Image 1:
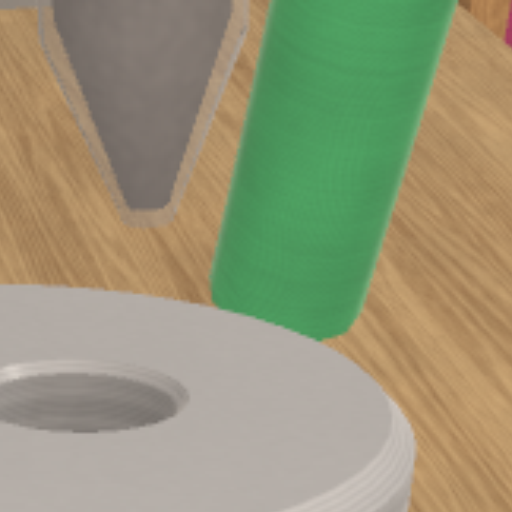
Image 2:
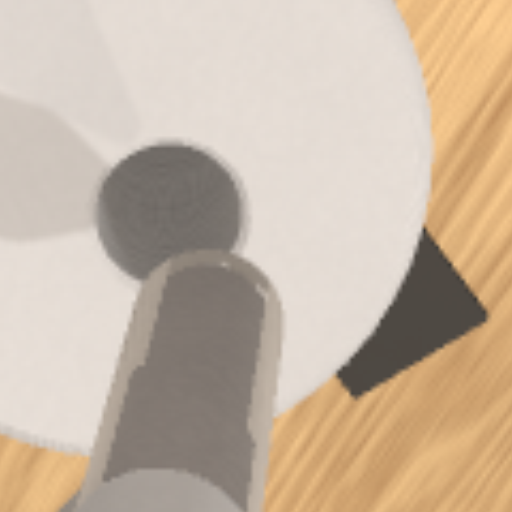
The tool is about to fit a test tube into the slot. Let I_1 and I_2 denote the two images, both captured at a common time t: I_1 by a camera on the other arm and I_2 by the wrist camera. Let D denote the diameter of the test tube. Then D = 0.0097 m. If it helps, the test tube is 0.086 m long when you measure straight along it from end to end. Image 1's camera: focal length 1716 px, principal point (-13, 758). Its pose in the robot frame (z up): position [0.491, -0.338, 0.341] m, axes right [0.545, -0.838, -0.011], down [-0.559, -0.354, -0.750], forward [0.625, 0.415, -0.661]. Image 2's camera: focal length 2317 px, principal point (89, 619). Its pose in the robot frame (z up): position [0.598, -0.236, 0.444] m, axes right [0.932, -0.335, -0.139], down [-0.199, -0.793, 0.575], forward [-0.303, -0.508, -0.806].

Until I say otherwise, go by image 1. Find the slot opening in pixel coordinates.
(77, 393)
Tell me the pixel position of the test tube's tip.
(147, 220)
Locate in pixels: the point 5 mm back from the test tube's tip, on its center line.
(145, 115)
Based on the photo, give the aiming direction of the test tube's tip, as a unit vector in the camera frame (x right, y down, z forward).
[0.08, 0.82, 0.56]
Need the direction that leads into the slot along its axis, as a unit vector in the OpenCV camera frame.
[0.00, 0.86, 0.51]
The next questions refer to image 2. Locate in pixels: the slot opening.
(168, 218)
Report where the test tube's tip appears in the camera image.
(217, 277)
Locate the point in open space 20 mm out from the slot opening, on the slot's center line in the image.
(174, 318)
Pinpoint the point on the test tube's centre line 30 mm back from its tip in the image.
(181, 455)
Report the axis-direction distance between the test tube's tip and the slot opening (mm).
8.5 mm
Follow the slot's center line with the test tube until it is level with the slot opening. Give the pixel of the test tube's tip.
(213, 237)
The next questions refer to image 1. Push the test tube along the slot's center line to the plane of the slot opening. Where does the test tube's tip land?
(139, 388)
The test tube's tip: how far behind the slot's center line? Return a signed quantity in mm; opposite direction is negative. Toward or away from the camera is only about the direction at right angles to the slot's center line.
1.1
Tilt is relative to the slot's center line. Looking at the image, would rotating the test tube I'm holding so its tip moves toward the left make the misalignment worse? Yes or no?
No
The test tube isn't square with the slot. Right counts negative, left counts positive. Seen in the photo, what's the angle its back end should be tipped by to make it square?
-4.4°
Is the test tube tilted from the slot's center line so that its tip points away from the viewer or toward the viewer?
Away
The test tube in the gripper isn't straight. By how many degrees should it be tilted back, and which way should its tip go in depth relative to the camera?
3.9°, tip toward the camera
